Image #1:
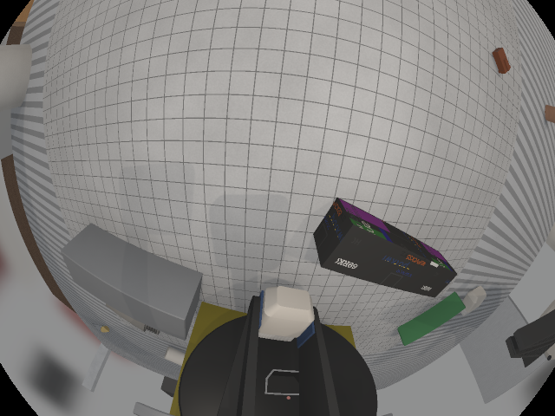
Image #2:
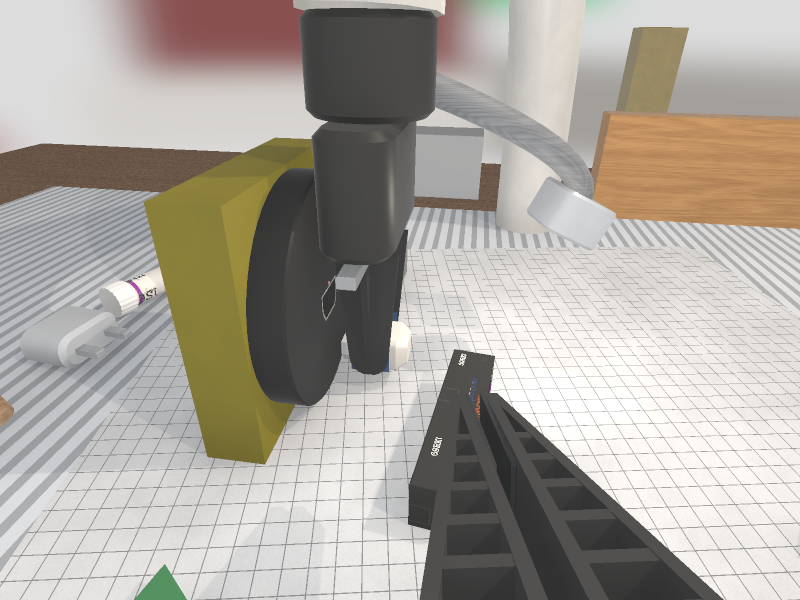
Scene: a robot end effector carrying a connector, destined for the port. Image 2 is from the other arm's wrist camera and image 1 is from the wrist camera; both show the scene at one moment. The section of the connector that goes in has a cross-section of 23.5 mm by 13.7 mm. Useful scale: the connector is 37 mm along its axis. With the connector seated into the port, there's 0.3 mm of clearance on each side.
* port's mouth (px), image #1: [288, 382]
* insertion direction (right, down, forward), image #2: [-0.99, -0.08, 0.12]
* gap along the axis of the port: 5 mm
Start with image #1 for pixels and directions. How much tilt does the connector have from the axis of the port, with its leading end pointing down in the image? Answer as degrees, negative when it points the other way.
0
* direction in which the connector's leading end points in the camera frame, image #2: [-0.99, -0.08, 0.12]
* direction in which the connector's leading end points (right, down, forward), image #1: [-0.30, 0.85, 0.42]
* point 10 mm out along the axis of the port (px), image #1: [294, 379]
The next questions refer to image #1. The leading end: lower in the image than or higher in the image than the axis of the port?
higher
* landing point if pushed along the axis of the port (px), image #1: [270, 333]
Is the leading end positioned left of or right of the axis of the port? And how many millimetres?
left, 11 mm
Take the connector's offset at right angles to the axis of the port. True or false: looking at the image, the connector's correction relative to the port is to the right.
True
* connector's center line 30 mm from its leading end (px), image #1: [288, 305]
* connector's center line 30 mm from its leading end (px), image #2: [396, 345]
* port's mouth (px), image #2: [329, 299]
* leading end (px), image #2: [346, 340]
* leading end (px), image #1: [272, 330]
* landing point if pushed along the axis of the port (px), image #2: [338, 340]
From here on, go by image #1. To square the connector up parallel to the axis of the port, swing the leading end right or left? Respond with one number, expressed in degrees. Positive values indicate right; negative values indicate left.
0
